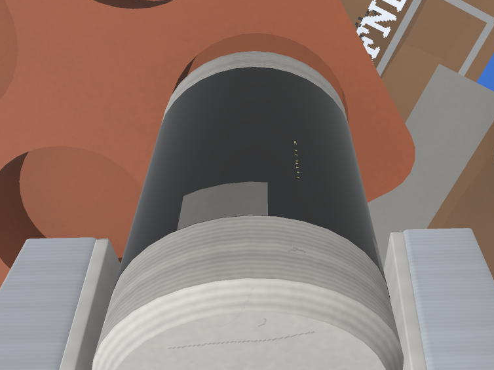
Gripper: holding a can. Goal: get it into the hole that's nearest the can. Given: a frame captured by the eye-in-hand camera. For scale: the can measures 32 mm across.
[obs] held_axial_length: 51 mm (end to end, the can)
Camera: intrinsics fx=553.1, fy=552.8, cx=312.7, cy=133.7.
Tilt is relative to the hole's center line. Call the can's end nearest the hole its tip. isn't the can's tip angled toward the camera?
yes

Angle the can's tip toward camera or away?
away

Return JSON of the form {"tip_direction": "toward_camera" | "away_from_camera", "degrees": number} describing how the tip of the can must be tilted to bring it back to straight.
{"tip_direction": "away_from_camera", "degrees": 13}

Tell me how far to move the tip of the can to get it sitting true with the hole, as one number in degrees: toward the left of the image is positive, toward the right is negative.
-6°

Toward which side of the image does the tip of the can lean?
Left
